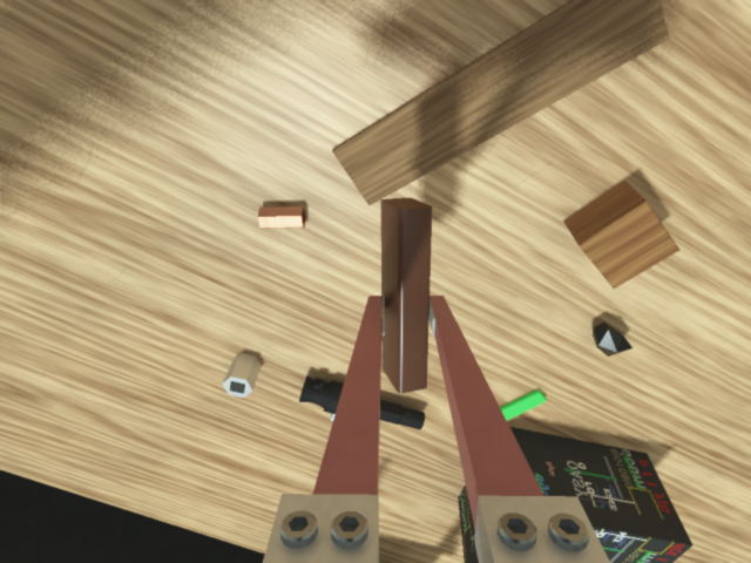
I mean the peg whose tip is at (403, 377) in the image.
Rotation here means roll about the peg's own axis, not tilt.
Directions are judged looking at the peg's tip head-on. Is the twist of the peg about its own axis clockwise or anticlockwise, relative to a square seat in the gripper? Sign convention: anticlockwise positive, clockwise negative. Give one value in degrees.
-19
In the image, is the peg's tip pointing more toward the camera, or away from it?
Away
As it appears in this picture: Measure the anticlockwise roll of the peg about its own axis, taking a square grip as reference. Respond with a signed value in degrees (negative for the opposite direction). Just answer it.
19
